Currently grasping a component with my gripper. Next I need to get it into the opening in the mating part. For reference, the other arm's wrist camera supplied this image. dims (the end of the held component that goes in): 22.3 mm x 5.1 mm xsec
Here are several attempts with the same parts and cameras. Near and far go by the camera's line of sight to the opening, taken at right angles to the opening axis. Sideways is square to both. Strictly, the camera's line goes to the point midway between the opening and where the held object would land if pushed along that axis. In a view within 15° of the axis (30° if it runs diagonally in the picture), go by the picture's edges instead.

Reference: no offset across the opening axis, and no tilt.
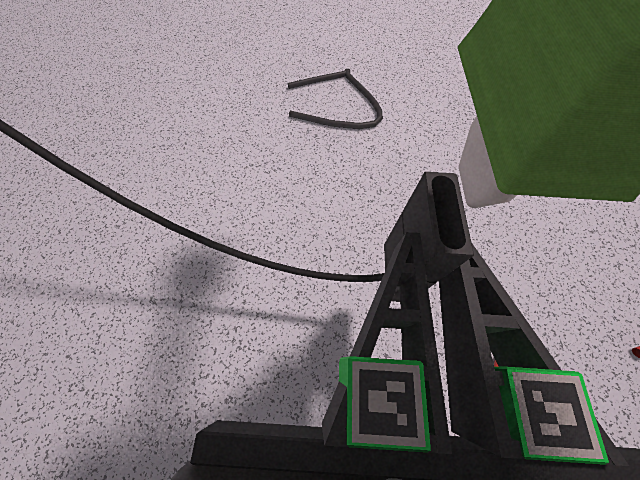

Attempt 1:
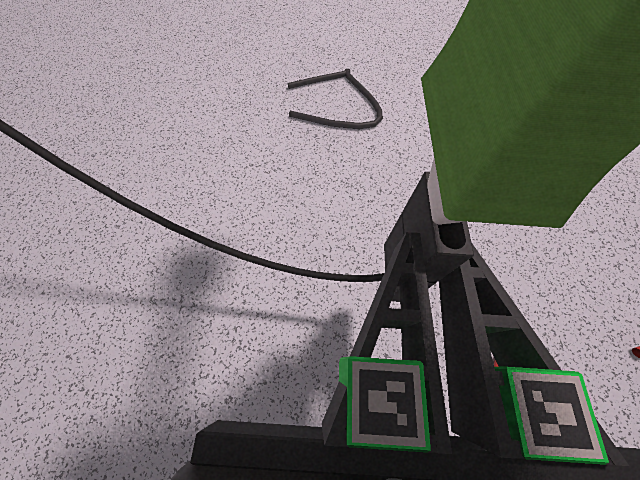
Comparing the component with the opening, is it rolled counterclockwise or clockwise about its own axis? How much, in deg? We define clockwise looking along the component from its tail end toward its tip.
0°
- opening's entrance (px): (447,209)

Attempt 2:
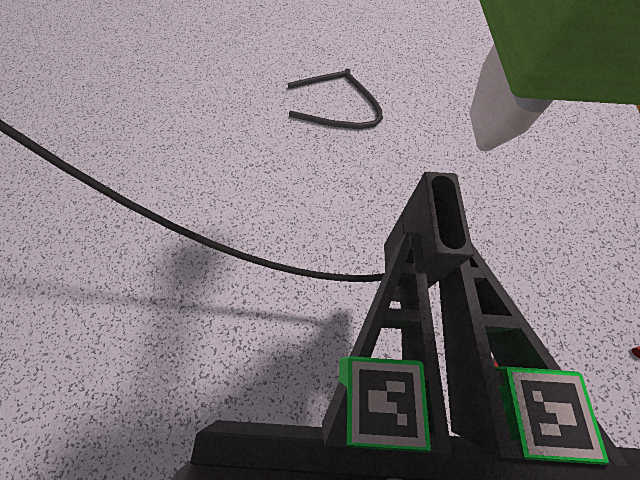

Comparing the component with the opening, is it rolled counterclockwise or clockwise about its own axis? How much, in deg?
clockwise, 2°
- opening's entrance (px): (447,209)

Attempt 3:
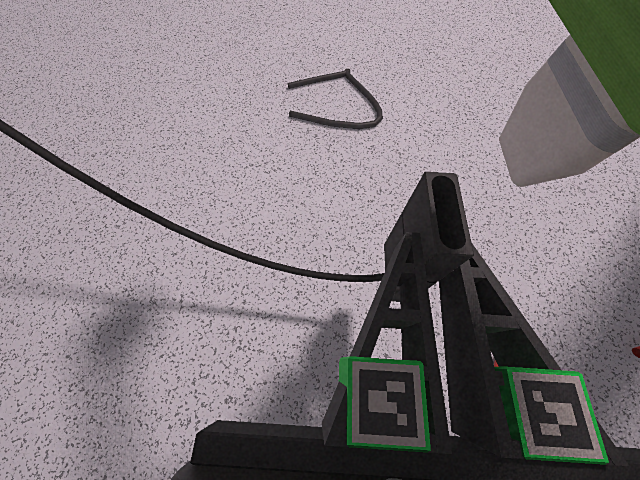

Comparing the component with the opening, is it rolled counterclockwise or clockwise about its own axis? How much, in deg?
clockwise, 2°
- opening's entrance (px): (447,209)

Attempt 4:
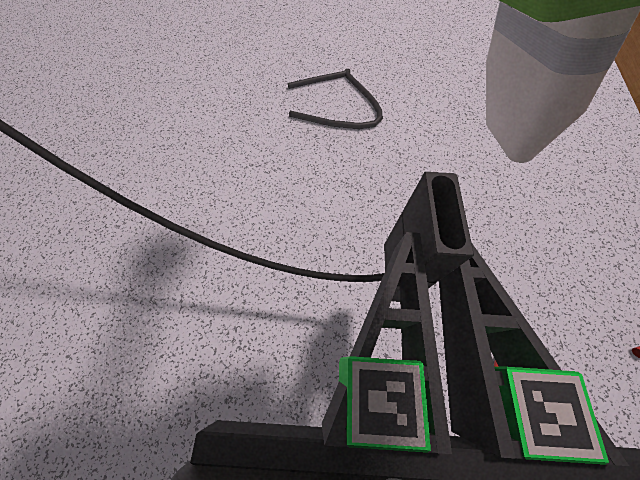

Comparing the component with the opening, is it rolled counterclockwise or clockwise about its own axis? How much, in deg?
counterclockwise, 1°
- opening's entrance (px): (447,209)

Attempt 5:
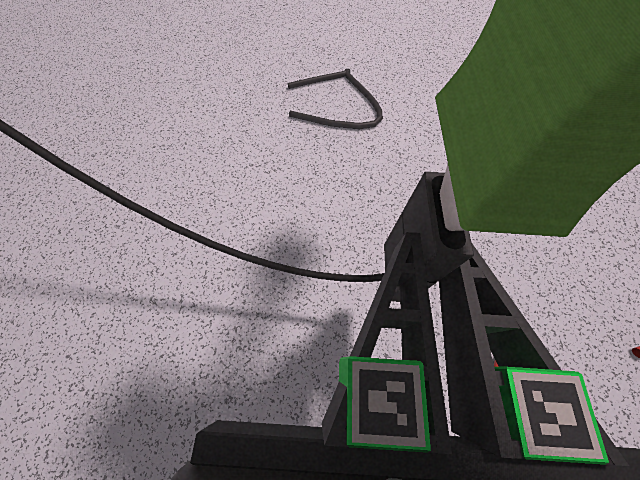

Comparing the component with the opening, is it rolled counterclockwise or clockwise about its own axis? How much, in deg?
0°
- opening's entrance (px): (447,209)

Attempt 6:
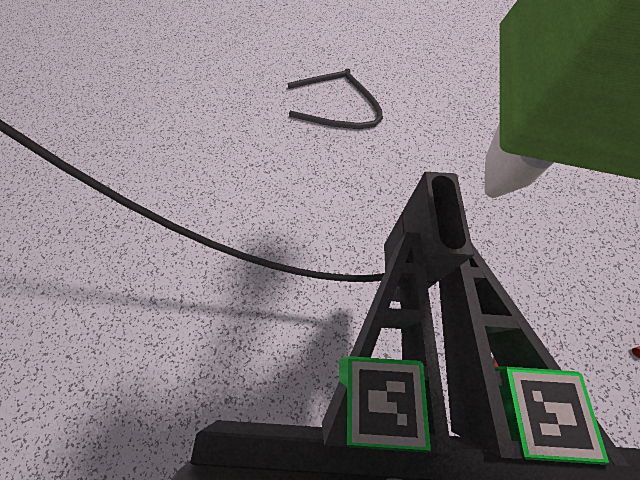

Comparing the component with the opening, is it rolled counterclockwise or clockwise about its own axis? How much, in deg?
clockwise, 14°
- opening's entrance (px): (447,209)

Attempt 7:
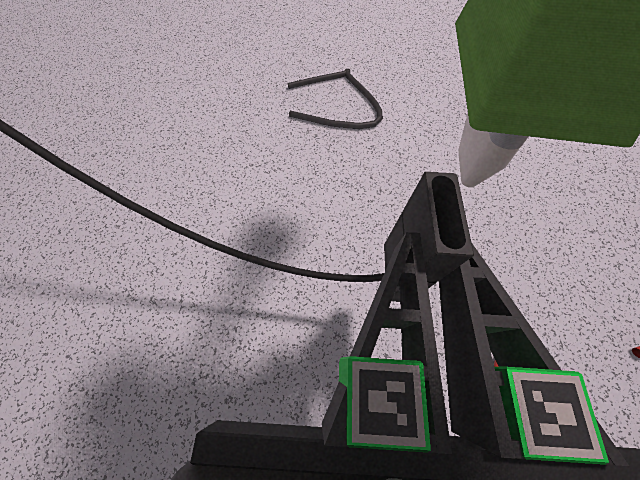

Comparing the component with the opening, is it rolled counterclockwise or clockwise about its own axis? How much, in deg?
clockwise, 9°
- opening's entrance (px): (447,209)
